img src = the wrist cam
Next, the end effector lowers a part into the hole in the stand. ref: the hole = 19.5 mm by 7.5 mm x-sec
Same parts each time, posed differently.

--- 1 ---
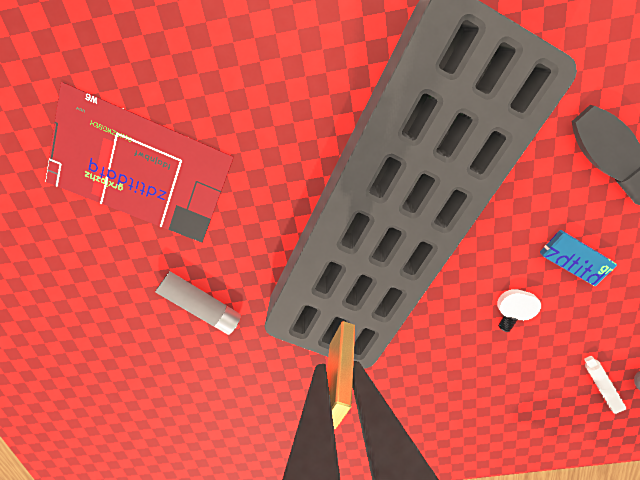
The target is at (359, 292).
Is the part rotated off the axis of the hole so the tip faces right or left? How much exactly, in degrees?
right, 6.9°
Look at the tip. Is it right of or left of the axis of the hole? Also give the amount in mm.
left, 10.6 mm

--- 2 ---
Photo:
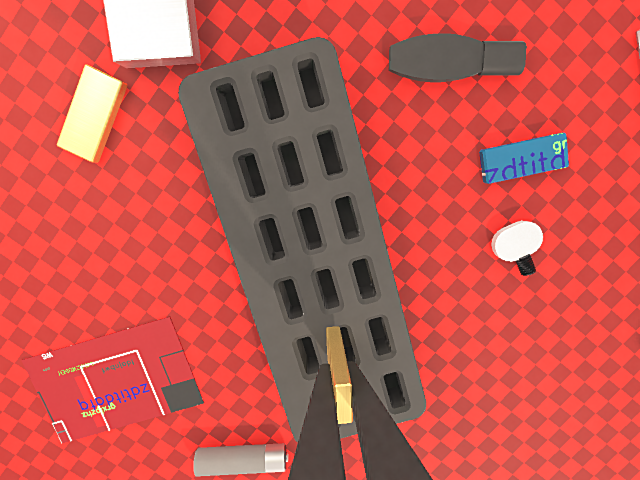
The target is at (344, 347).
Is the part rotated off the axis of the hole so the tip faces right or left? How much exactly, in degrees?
left, 1.8°
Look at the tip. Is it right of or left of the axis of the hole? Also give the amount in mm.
left, 4.9 mm

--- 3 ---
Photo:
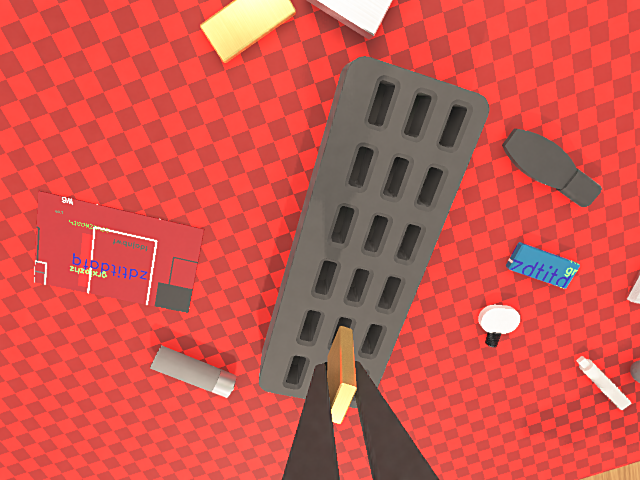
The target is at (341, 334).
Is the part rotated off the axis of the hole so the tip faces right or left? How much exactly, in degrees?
right, 5.6°
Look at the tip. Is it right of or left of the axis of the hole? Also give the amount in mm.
left, 1.7 mm

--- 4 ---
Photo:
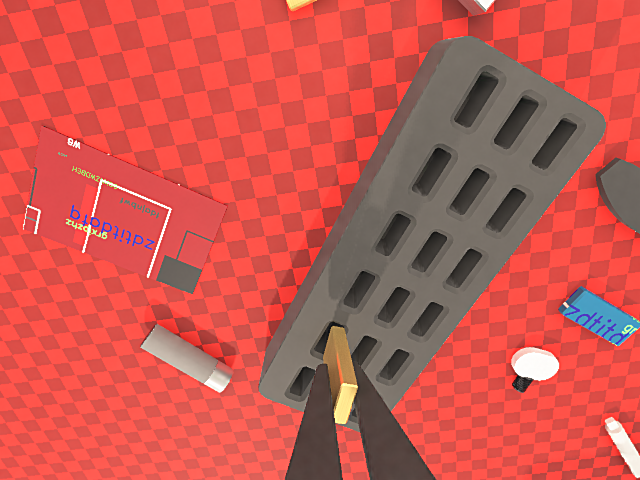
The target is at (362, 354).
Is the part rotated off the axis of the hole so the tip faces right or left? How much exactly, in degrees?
left, 4.7°
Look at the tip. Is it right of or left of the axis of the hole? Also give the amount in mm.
left, 13.2 mm

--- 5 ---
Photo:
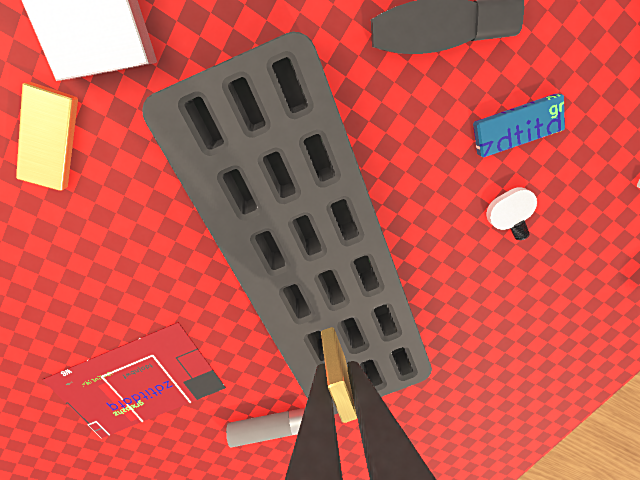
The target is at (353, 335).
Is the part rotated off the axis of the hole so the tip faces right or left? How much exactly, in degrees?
right, 0.5°
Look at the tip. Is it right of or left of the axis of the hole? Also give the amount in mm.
left, 10.8 mm

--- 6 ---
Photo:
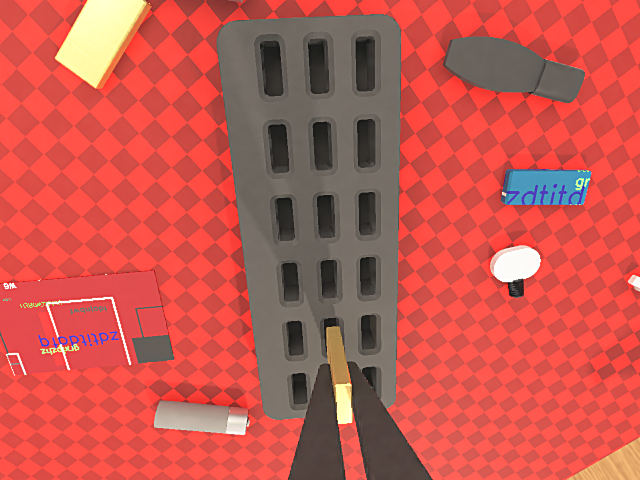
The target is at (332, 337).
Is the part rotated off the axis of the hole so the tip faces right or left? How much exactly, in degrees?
0.0°
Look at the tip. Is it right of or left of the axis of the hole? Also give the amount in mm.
0.0 mm

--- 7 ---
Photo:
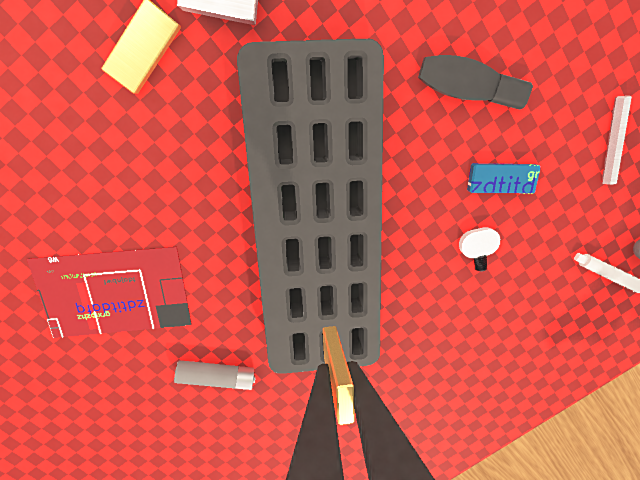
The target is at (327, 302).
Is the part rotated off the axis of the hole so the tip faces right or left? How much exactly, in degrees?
left, 1.8°
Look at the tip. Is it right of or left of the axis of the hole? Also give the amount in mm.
left, 2.9 mm

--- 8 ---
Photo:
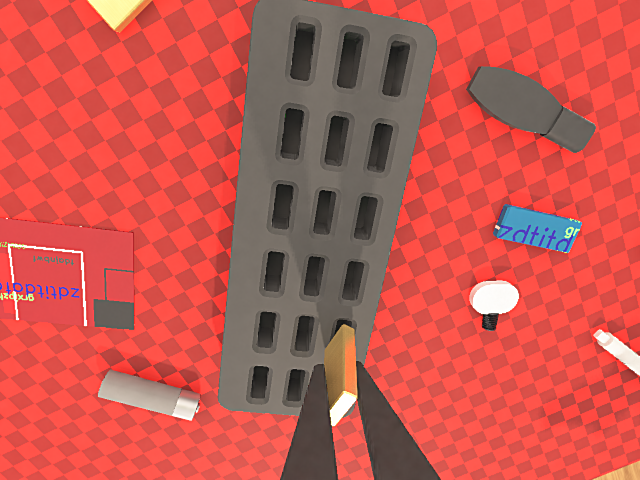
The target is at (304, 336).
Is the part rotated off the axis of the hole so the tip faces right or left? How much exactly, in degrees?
right, 7.1°
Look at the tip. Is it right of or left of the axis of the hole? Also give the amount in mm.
right, 16.1 mm
